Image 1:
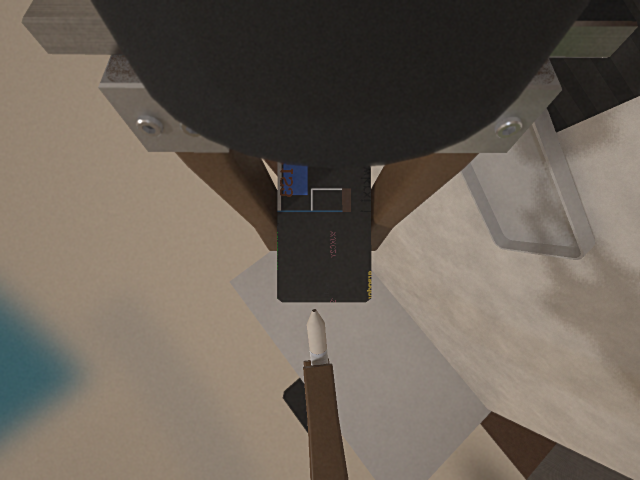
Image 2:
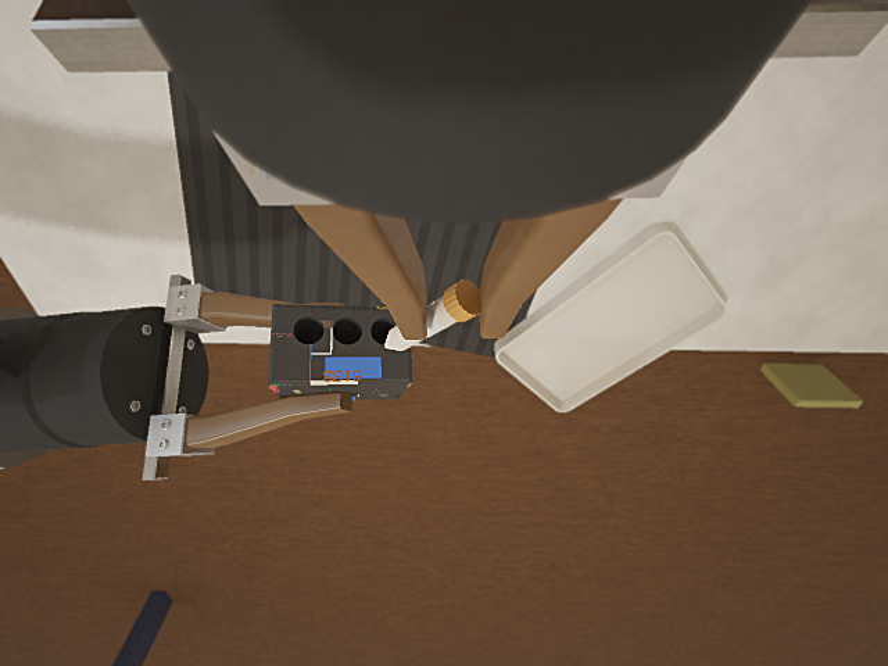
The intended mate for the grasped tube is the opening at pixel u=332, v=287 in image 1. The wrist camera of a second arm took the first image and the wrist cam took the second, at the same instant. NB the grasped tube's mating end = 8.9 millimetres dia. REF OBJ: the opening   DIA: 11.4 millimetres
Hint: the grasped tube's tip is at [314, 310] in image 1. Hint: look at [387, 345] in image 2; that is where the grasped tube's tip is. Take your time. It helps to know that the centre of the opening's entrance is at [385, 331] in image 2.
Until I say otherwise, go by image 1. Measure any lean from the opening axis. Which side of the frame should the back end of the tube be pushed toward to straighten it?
Left
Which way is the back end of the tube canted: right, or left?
It's canted right.
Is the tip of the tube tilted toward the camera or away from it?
toward
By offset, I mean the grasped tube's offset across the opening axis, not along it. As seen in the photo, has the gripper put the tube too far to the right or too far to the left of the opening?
It has put it too far to the left.
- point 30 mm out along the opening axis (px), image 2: [393, 306]
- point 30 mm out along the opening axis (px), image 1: [332, 350]
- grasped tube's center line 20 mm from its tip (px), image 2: [417, 327]
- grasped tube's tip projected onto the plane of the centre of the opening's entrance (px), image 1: [314, 287]
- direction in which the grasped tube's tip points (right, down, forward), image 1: [-0.08, -0.92, -0.39]
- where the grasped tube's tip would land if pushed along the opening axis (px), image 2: [384, 352]
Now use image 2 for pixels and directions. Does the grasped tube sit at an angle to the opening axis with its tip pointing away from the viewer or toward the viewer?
toward
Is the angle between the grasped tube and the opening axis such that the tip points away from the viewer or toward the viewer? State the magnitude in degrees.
14° toward
